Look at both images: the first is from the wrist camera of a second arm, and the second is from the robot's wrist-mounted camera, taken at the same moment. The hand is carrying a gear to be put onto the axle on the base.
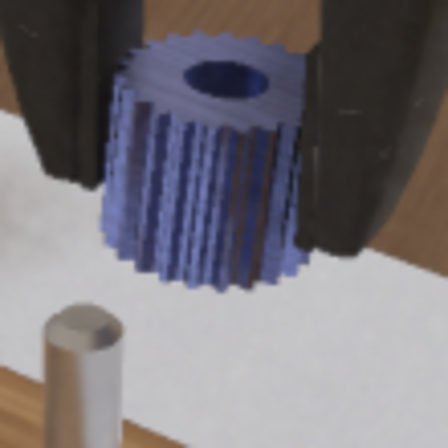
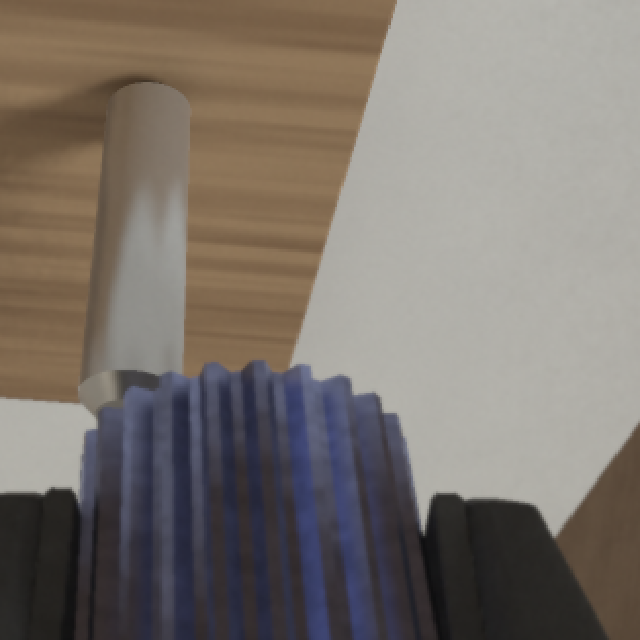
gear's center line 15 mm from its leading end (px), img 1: [221, 119]
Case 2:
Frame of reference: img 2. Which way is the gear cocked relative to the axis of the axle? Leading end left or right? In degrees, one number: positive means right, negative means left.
-2.6
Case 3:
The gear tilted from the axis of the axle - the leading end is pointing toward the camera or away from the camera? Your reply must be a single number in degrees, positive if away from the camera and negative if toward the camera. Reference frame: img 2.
4.1
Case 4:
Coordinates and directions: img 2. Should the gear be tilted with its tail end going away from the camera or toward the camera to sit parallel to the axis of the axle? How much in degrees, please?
away, 4.1 degrees
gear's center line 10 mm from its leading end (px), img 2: [252, 600]
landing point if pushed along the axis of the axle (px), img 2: [241, 352]
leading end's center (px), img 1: [206, 236]
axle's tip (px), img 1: [83, 317]
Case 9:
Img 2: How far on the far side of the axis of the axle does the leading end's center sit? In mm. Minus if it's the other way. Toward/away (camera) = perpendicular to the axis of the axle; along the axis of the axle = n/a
-11.1
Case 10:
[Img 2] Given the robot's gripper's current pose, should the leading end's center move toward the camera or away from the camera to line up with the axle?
away
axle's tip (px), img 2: [128, 415]
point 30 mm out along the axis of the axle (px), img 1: [87, 85]
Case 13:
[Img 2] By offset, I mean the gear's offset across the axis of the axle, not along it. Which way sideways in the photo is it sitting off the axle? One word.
right
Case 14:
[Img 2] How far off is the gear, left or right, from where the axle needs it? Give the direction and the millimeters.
9.3 mm right
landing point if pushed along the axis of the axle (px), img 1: [203, 296]
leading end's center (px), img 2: [243, 454]
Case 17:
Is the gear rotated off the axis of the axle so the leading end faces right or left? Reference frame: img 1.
left
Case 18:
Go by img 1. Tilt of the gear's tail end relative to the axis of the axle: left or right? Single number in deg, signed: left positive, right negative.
-4.2
